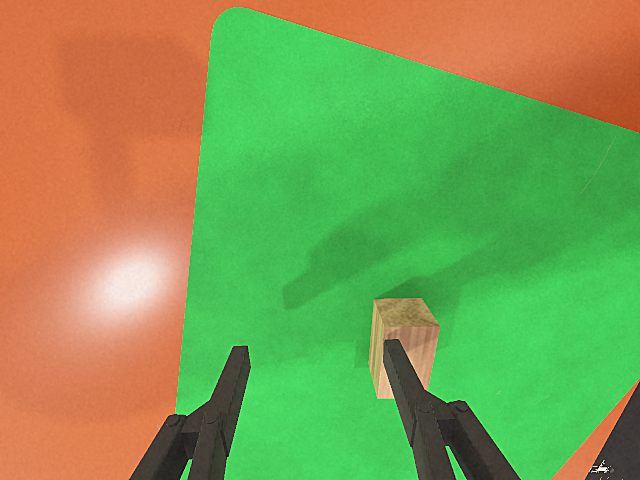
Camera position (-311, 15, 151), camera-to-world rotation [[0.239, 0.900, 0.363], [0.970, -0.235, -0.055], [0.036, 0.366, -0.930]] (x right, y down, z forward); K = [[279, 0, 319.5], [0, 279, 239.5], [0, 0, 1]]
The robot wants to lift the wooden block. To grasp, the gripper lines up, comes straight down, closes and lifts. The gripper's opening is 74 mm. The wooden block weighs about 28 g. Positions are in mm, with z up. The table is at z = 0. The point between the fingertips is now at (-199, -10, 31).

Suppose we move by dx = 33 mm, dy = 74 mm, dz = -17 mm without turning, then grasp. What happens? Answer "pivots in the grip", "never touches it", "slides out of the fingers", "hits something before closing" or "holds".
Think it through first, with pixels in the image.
Open fingertips: (383, 350) and (498, 345)
Their height above the table: 14 mm
Way in: a finger hits the wooden block at (379, 378).
Answer: hits something before closing

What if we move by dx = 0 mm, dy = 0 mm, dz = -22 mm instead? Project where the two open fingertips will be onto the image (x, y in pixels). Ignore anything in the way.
(256, 330) and (375, 325)
